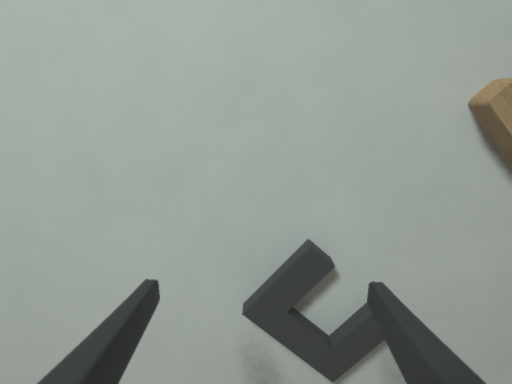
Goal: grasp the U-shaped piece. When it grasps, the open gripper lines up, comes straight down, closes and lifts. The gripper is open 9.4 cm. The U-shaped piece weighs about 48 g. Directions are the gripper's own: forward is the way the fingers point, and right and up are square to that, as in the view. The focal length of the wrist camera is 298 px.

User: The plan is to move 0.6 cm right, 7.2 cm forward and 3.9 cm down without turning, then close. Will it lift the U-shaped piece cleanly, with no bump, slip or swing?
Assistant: Yes

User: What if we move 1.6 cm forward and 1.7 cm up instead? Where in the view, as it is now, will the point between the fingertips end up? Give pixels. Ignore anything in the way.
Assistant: (262, 240)

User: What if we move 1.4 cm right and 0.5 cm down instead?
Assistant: (292, 300)

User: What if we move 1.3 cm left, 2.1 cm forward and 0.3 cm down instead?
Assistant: (238, 272)

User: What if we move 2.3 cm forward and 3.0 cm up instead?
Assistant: (263, 210)

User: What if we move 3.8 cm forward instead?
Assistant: (262, 253)

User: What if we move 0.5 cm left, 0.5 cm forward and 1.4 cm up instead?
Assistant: (252, 256)

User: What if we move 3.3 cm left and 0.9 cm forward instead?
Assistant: (194, 279)

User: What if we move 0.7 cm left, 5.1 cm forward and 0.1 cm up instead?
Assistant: (250, 240)
